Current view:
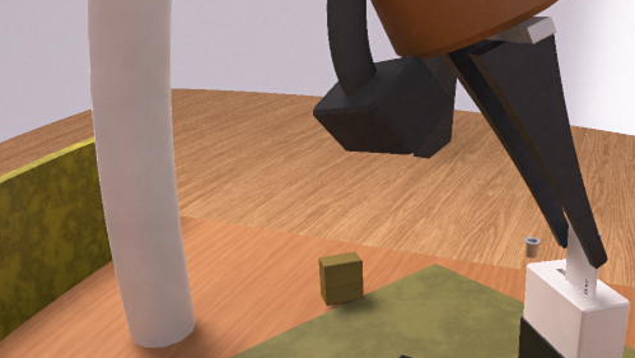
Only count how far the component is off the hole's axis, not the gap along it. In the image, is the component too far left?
No
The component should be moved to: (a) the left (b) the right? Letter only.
a
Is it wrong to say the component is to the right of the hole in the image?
No
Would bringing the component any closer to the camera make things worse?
Yes
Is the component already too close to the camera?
Yes
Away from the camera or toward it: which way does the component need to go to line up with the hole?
away
